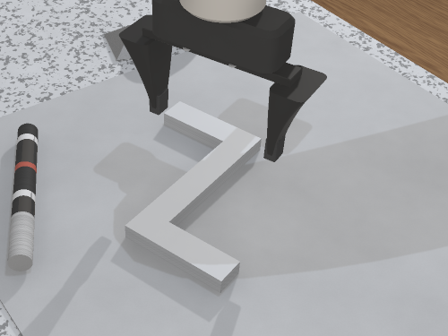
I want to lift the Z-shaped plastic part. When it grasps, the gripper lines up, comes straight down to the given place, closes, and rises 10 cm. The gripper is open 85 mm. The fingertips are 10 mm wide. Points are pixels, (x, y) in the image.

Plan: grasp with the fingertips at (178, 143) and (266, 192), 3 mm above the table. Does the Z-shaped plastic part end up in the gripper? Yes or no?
Yes
